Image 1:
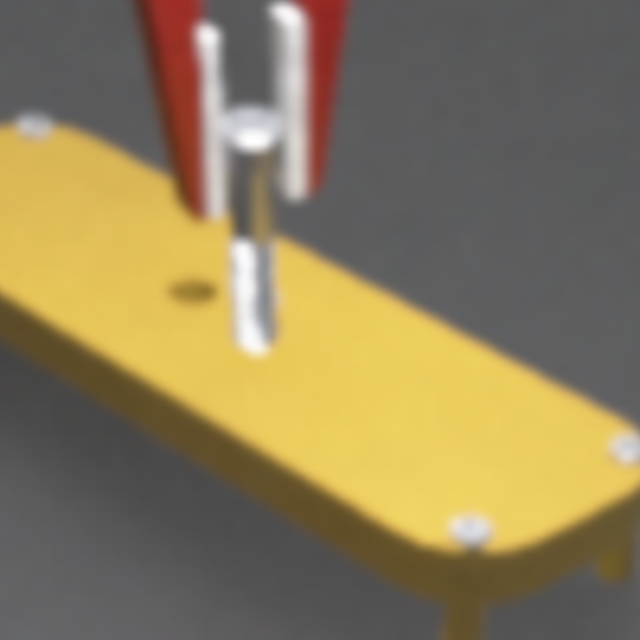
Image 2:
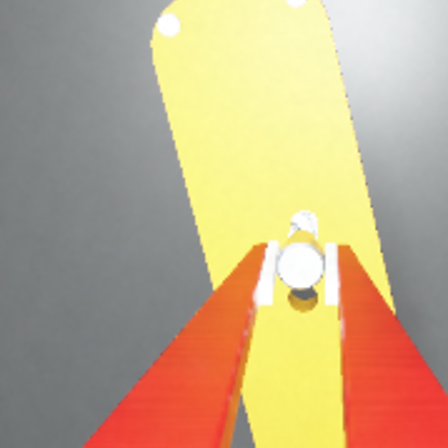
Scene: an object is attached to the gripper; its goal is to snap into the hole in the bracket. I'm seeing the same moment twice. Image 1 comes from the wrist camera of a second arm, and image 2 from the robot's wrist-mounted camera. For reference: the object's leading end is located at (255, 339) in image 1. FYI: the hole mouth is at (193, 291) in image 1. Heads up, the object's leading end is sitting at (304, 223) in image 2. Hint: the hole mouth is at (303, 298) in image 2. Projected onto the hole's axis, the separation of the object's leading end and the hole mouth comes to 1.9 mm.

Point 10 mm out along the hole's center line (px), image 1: (192, 222)
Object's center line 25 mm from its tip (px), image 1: (250, 155)
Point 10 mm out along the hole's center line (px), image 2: (300, 315)
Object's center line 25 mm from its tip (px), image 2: (301, 260)
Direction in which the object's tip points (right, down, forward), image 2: [-0.02, -0.18, 0.98]
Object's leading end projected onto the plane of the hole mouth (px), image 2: (304, 220)
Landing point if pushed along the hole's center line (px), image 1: (255, 352)

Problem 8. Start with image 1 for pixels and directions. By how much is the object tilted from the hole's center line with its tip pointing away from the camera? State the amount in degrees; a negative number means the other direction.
0

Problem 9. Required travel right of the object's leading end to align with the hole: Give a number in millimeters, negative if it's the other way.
-8.2

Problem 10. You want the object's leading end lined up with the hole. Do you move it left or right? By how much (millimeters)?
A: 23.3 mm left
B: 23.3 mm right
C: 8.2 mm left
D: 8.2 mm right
C

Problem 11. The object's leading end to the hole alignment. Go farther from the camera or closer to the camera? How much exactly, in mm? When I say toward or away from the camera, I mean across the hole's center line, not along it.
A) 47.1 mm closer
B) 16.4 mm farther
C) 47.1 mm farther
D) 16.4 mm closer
B

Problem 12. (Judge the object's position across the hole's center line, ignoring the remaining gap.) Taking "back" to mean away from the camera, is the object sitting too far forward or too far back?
too far forward

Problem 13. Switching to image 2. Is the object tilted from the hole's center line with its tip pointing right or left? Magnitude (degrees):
Left, 2 degrees
